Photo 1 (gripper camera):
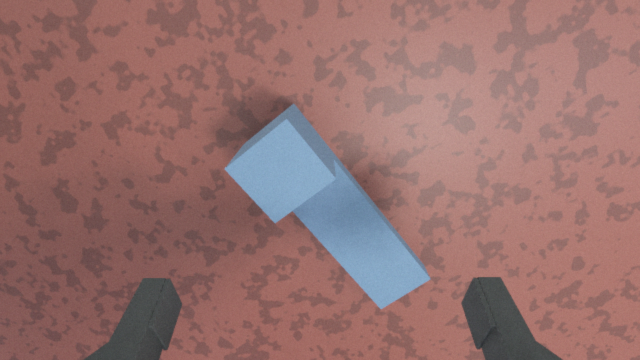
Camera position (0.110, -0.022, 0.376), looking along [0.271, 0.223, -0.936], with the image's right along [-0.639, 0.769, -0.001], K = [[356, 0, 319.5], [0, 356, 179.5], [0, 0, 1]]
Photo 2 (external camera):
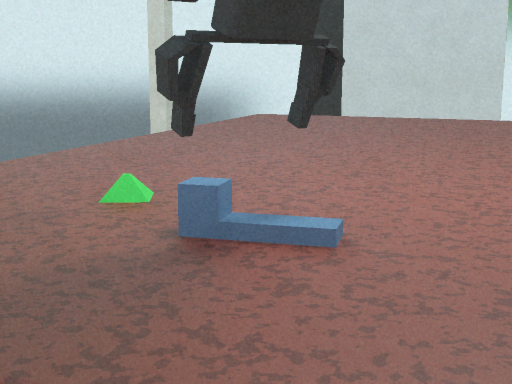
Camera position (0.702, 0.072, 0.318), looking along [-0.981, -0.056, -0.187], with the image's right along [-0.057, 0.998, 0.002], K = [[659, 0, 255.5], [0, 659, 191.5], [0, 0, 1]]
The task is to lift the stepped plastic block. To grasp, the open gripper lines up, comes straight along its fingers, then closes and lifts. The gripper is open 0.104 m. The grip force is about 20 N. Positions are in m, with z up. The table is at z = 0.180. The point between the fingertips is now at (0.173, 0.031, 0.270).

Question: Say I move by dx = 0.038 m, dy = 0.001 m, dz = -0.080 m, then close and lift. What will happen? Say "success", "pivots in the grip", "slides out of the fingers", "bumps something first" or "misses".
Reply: bumps something first

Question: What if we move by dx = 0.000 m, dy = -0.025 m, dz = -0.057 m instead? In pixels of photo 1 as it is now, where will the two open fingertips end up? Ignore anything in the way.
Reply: (176, 190) and (387, 189)

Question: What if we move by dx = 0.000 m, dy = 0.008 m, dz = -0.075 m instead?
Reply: (240, 212) and (424, 212)

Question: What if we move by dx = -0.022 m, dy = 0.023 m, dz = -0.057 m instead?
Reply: (281, 214) and (486, 213)

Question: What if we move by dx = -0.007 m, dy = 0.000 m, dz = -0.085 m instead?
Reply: (238, 189) and (418, 188)

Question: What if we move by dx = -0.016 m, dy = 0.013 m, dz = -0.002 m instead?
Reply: (232, 278) and (520, 277)

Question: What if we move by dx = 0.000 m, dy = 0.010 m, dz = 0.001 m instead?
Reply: (200, 307) and (486, 306)
